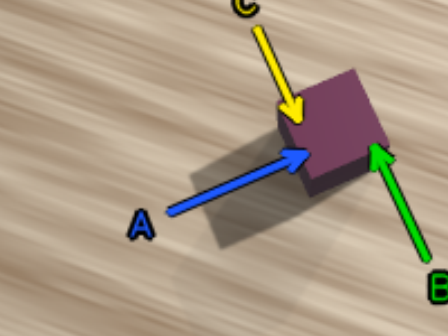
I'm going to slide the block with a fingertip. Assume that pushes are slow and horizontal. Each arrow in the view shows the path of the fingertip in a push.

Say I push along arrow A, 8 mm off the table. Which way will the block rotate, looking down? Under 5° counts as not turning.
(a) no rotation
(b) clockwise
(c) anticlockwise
a
